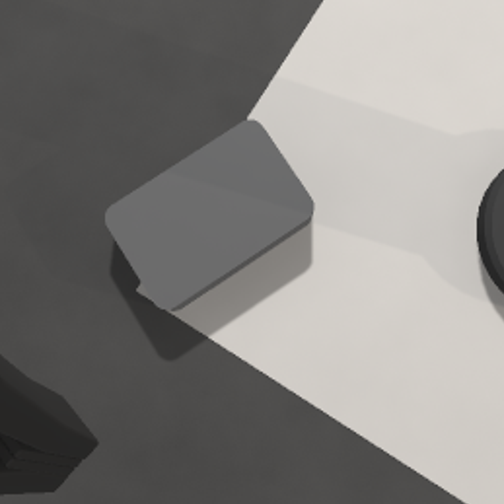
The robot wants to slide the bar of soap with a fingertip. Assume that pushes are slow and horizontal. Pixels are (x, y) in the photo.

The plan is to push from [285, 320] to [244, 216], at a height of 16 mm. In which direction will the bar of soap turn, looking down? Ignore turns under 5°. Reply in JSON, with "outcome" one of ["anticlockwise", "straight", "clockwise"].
{"outcome": "anticlockwise"}
